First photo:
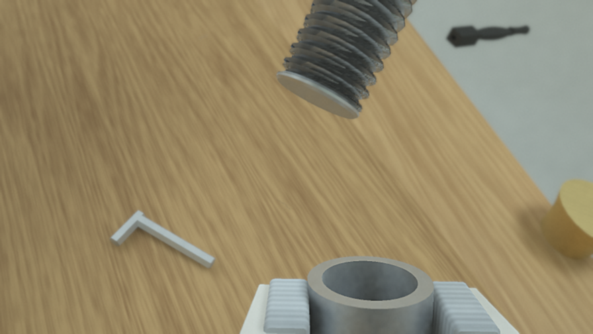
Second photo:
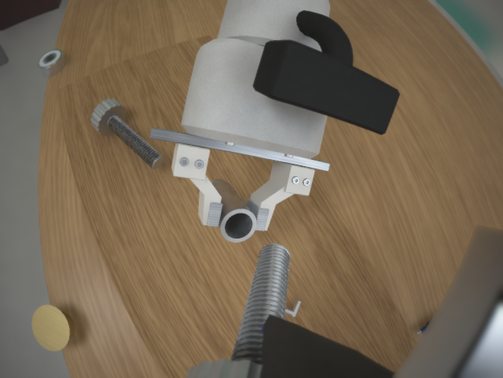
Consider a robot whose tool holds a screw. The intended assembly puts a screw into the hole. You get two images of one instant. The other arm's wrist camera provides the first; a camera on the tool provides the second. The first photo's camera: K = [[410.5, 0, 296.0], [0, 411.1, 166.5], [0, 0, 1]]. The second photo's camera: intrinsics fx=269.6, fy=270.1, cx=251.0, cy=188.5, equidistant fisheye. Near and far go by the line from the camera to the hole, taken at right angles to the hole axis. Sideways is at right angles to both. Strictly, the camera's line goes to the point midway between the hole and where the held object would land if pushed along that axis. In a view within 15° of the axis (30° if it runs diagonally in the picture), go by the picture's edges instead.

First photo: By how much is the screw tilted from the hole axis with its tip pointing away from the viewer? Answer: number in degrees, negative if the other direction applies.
-11

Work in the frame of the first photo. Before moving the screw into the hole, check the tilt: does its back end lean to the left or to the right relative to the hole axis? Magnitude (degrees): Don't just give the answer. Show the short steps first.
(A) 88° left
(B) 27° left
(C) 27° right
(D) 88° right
Tip at (315, 99)
10 mm back along its center line: (342, 46)
If it were straight, that would be at (315, 37)
The difference has a component of 27.0 px to the right
At about 6.04 px/mm, that's 27.0 / 6.04 = 4.5 mm
Its back end leans asin(4.5 / 10) = 27° that way, so its tip points to the left
Answer: C

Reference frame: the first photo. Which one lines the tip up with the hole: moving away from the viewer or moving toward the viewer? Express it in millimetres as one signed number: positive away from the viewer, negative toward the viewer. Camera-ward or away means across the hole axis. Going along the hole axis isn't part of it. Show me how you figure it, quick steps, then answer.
The first photo: tip at (315, 99), hole at (368, 278)
The second photo: tip at (274, 255), hole at (238, 226)
Let g be the gap along the axis, d the offset away from the first photo's camera, and s the offset to the right in the first photo
s ≈ -9.4 mm
In the first photo it looks 28.5 mm out along the axis: 0.92 g + 0.4 d + 0.03 s = 28.5
In the second photo it looks 7.5 mm across the axis (right is positive): -0.73 d - 0.69 s = 7.5
Solving: g = 31.9 mm, d = -1.4 mm
Answer: +1.4
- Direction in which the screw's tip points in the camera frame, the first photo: [-0.45, 0.89, 0.02]
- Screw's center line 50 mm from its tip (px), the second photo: (260, 333)
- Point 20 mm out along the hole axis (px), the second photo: (249, 243)
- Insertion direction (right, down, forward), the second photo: [-0.32, -0.34, 0.88]
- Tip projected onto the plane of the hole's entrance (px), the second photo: (253, 226)
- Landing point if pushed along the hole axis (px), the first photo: (316, 280)
